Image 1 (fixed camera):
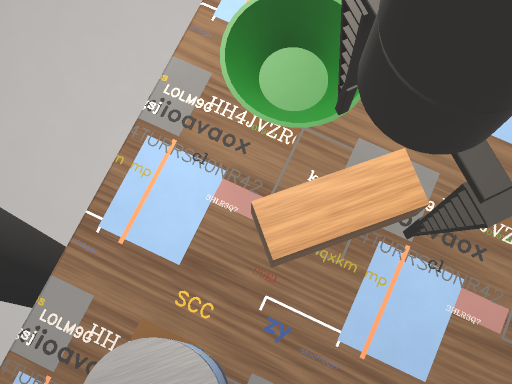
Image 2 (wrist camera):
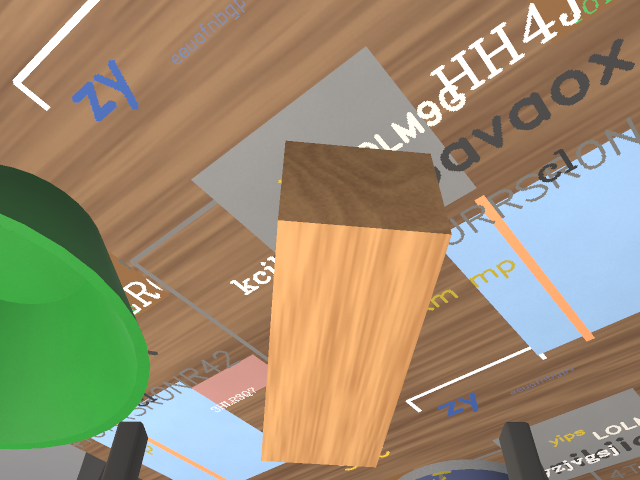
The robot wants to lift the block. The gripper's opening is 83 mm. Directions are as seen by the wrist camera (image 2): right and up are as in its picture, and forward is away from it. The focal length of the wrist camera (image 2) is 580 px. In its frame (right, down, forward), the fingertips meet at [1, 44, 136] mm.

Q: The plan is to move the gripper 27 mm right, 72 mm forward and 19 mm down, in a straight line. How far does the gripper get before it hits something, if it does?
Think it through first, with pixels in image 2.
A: Path of the gripper's tip: [323, 429] to [398, 417]
Height above the table: 69 mm to 27 mm
After 64 mm, a finger hits the block at [263, 427].
Answer: About 64 mm
